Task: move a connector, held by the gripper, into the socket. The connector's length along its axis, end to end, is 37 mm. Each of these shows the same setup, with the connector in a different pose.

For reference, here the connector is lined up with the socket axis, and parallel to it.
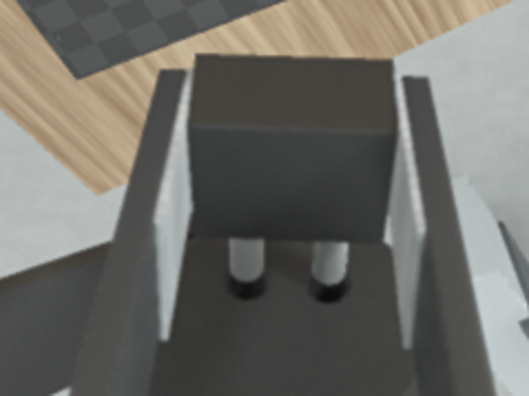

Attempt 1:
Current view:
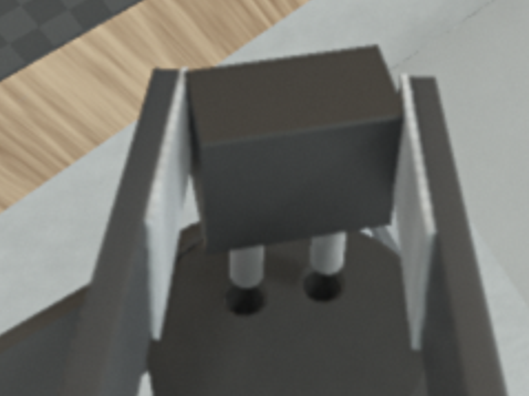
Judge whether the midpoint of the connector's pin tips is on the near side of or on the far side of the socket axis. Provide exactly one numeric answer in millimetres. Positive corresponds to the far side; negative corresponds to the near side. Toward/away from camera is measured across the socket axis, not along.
0
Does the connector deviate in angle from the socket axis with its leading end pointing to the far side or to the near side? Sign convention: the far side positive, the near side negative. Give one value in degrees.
0
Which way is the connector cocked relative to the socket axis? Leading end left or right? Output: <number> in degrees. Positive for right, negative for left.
0
